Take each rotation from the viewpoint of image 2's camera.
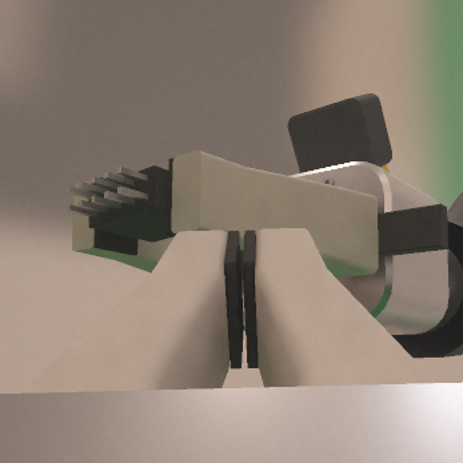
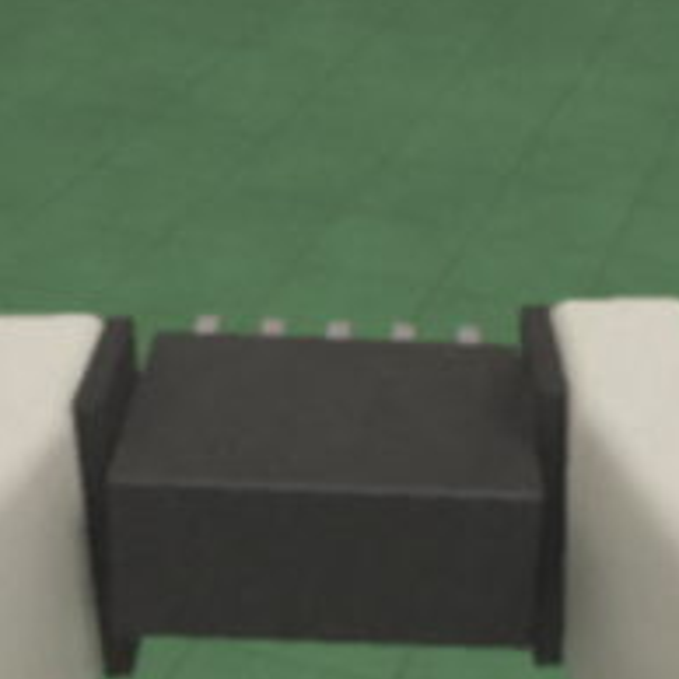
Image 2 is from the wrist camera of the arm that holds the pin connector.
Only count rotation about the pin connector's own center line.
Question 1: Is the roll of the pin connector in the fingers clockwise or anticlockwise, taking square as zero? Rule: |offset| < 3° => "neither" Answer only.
Clockwise
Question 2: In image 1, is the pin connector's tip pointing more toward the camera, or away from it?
Toward
